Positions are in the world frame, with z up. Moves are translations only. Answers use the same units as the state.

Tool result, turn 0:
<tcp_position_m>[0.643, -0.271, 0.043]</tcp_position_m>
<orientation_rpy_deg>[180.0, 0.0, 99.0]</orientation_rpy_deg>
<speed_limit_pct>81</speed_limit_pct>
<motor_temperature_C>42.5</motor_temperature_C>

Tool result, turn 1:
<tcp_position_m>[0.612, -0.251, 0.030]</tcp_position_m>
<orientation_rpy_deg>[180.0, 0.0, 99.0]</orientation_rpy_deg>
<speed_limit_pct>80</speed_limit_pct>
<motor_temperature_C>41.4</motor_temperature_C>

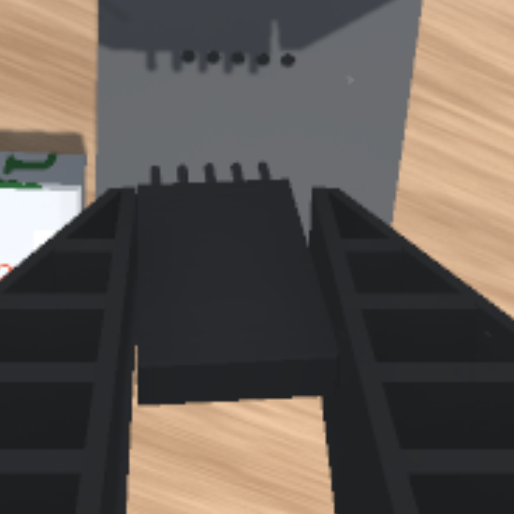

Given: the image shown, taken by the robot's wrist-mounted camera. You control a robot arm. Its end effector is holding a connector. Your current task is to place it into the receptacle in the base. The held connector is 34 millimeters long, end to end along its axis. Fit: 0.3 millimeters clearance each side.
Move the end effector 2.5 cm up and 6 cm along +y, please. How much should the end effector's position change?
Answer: [0.000, 0.060, 0.025]
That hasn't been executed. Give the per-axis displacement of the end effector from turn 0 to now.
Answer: [-0.031, 0.020, -0.013]
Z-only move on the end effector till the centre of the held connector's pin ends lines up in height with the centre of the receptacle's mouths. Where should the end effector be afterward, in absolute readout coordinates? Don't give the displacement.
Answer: [0.612, -0.251, 0.018]
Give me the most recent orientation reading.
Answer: [180.0, 0.0, 99.0]
